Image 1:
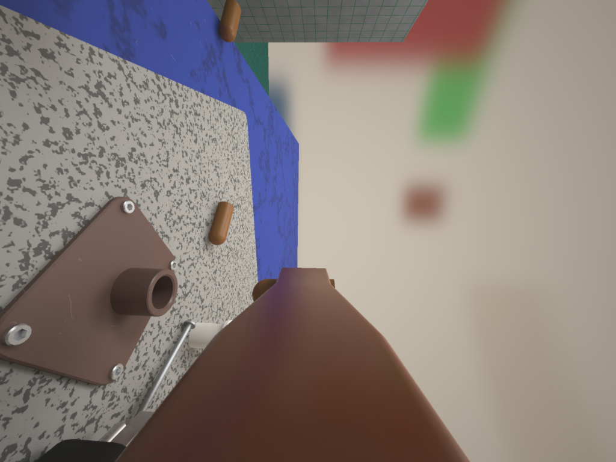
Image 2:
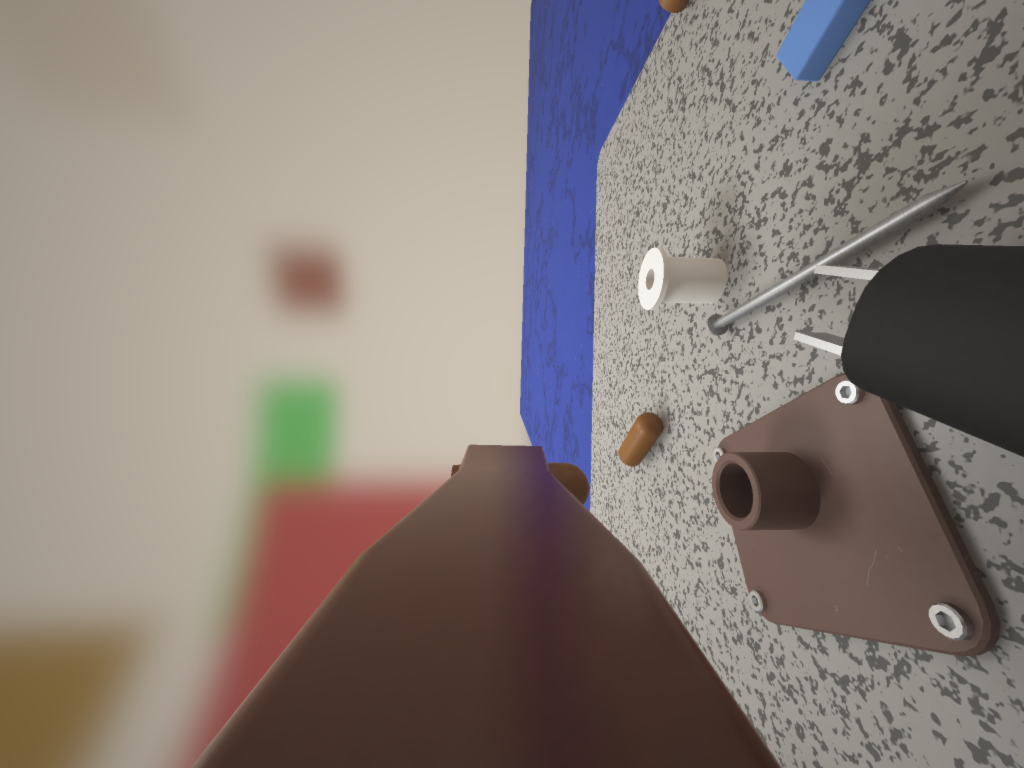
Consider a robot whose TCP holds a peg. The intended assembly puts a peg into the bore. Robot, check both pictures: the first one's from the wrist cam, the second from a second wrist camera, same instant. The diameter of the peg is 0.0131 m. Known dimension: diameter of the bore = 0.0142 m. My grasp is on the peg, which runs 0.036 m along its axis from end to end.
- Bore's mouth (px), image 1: x=164, y=292
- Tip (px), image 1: x=252, y=293
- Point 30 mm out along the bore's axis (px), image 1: x=231, y=295
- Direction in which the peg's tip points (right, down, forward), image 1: [-1.00, 0.00, 0.03]
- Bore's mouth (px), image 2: x=732, y=490
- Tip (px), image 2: x=588, y=486
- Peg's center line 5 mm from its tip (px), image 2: x=569, y=487
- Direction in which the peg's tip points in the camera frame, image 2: [1.00, -0.01, 0.04]
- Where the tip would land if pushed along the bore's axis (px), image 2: x=727, y=486
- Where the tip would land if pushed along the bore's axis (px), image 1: x=168, y=289
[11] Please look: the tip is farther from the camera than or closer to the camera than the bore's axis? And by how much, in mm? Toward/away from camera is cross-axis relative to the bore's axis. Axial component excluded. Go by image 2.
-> 2.3 mm farther
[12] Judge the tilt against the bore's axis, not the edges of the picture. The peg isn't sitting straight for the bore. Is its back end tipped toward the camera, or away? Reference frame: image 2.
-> Away
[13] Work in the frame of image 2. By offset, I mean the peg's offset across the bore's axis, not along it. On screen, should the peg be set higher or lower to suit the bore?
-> lower
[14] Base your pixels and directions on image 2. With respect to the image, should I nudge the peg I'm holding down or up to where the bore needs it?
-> down
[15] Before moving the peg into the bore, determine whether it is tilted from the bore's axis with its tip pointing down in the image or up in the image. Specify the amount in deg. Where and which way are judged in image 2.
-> 1° up
